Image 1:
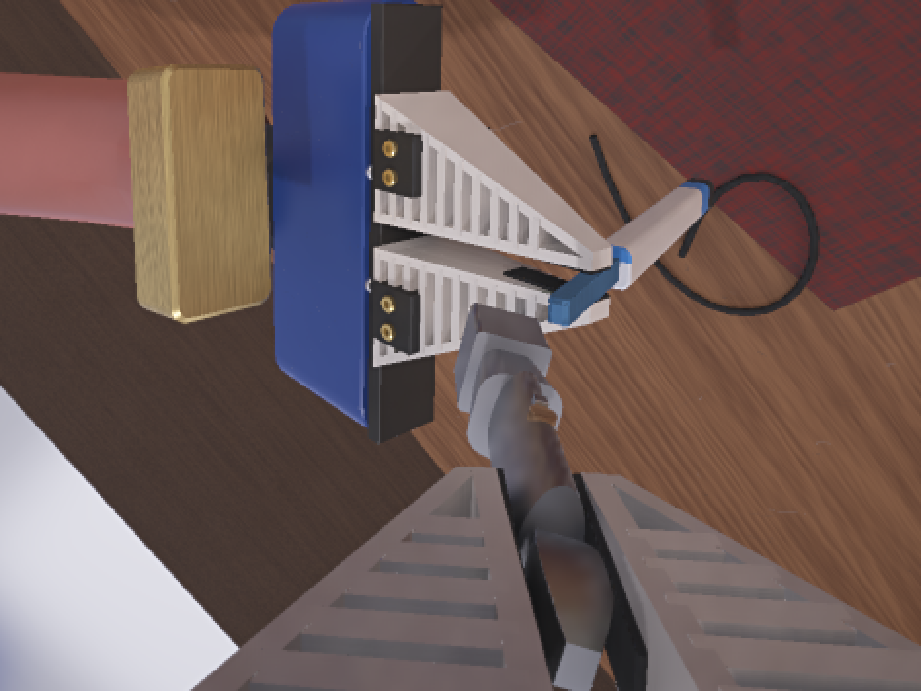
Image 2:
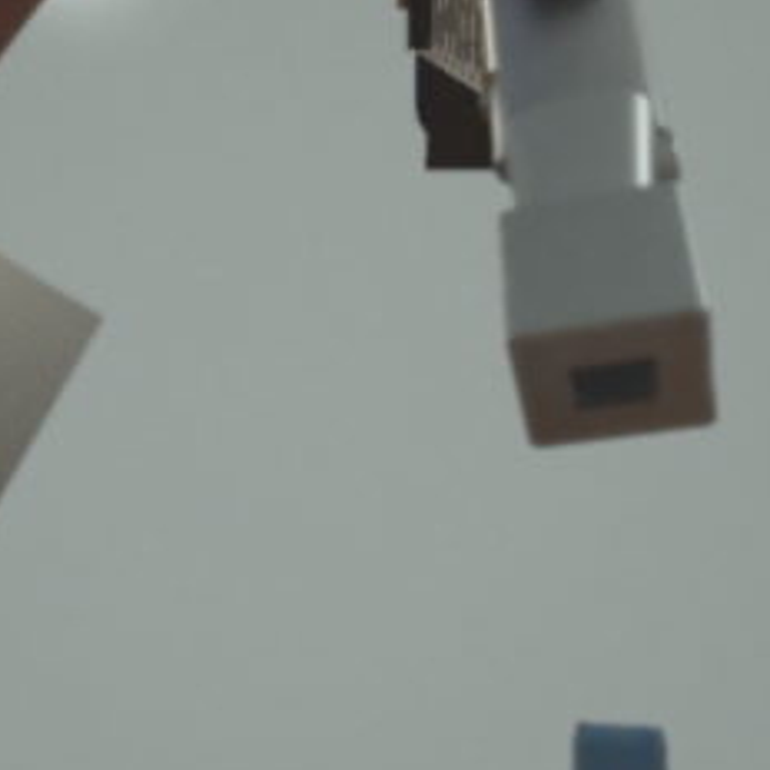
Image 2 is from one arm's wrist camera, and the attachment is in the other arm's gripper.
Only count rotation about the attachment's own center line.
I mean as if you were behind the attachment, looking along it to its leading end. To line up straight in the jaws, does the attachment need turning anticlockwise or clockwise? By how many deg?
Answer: anticlockwise, 12.8 degrees
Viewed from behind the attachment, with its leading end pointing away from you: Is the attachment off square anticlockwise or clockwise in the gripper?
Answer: clockwise
